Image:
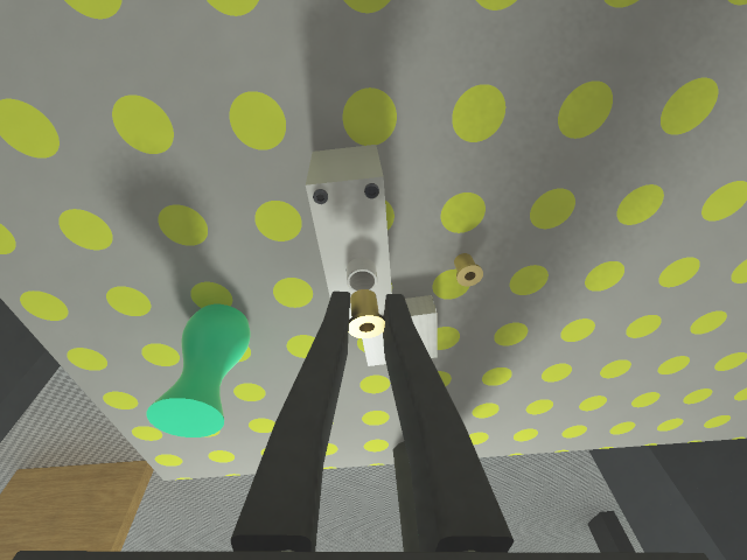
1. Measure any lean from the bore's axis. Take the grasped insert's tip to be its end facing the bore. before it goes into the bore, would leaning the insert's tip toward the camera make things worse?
yes
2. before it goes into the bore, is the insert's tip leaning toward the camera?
yes
